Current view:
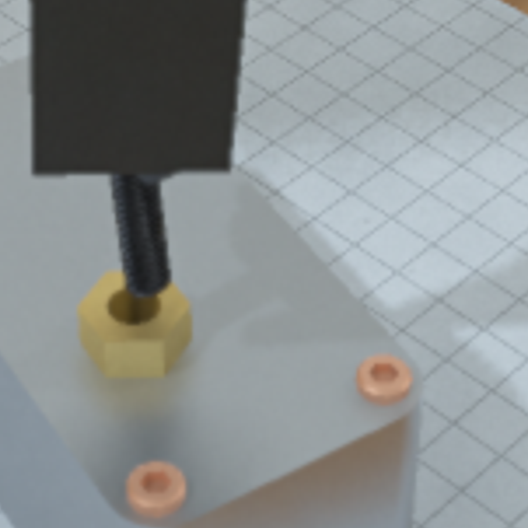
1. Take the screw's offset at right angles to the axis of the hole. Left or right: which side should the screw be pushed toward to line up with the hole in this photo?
left
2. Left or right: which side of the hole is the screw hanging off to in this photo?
right
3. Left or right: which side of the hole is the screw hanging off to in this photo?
right
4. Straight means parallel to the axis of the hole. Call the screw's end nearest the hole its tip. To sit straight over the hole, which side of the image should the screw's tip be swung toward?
Left
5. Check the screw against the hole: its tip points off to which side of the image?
Right
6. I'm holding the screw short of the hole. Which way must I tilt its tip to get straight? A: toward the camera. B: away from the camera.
B
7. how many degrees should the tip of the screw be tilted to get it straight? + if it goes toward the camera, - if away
-5.7°
